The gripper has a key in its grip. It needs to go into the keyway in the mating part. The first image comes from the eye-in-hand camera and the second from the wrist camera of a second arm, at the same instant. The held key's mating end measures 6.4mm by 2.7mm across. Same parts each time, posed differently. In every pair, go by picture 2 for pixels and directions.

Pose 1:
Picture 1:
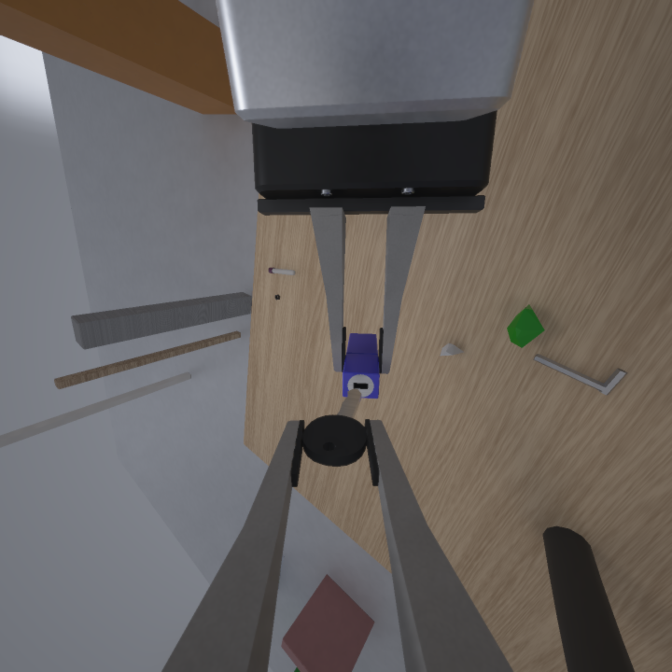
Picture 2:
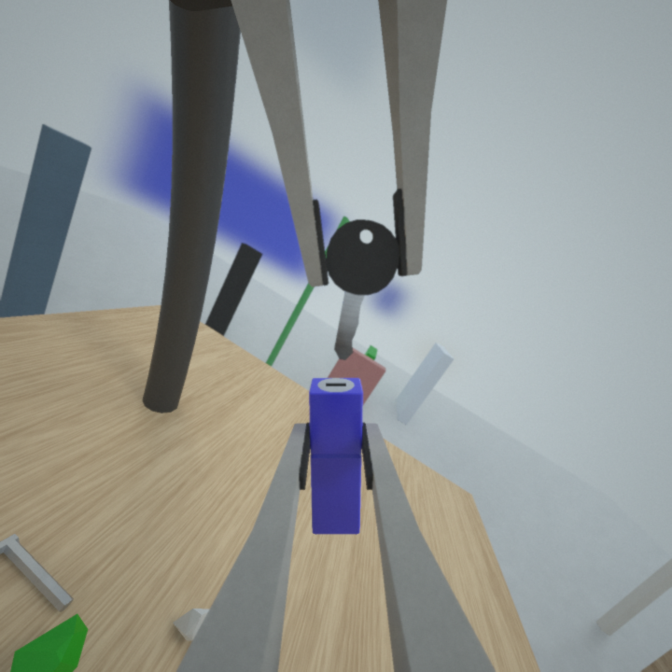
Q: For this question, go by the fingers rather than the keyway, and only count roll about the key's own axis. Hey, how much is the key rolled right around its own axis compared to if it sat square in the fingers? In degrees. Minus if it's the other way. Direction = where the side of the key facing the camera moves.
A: 0
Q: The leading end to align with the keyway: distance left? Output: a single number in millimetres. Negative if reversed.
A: +2
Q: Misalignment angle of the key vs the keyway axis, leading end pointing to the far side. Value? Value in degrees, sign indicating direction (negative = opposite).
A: +1
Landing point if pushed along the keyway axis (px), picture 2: (342,388)
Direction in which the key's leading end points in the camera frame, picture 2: [-0.18, 0.96, 0.23]

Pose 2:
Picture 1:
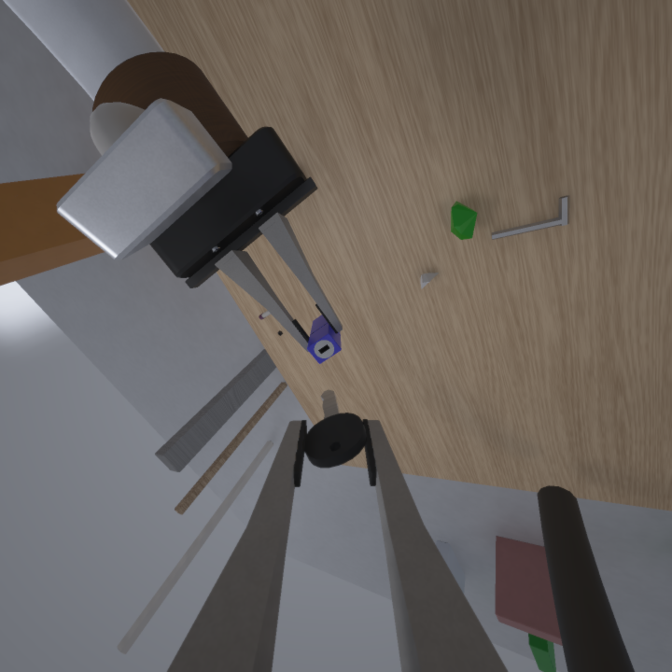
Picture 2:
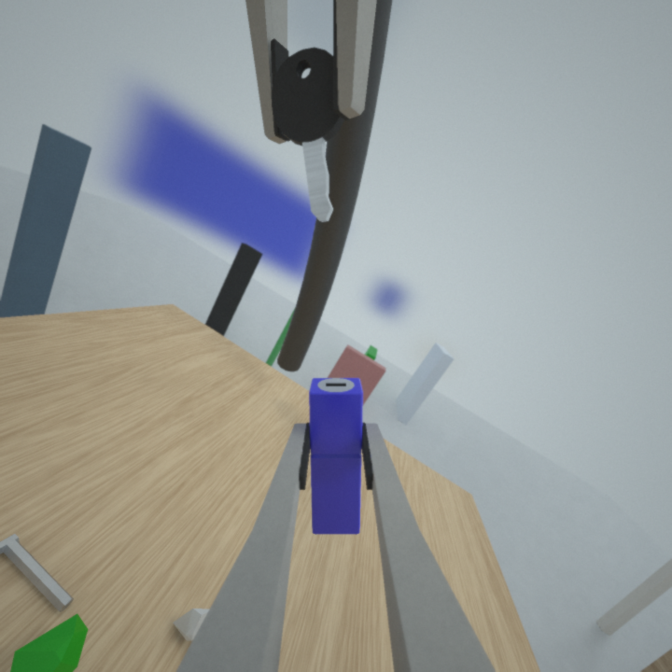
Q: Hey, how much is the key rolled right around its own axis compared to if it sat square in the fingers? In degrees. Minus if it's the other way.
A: +20
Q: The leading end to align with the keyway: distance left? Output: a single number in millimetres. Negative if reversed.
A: -4
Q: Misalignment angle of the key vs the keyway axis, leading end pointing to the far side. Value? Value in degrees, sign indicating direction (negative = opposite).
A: 0
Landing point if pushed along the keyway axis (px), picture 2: (325,384)
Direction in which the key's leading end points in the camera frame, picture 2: [0.12, 0.97, 0.22]

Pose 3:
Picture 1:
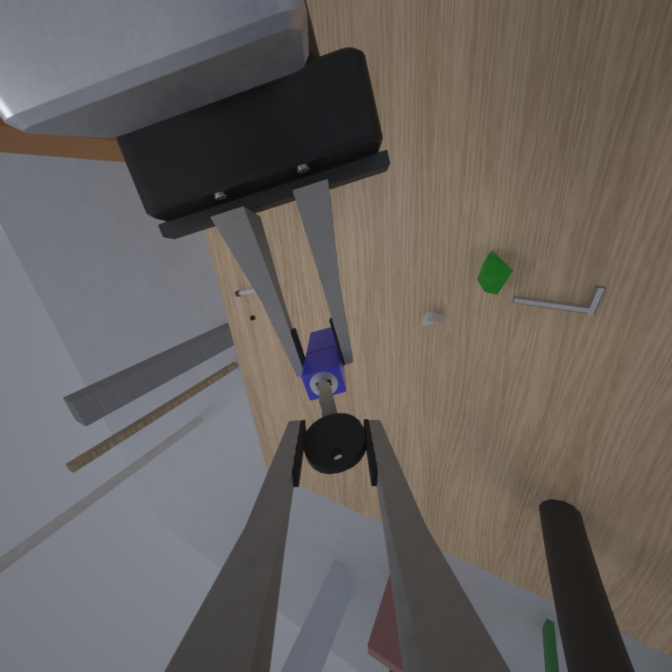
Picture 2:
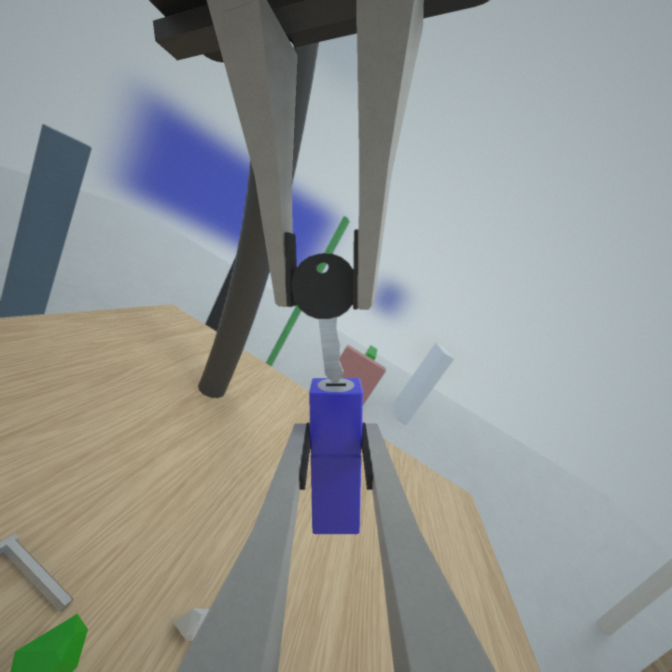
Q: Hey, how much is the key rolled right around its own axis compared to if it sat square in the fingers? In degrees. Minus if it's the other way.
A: +13
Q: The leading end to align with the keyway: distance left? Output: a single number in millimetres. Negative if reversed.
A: 0
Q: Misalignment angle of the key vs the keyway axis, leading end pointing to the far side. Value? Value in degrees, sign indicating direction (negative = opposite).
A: -11
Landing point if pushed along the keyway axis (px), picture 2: (335,386)
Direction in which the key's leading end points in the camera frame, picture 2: [0.11, 0.99, 0.04]
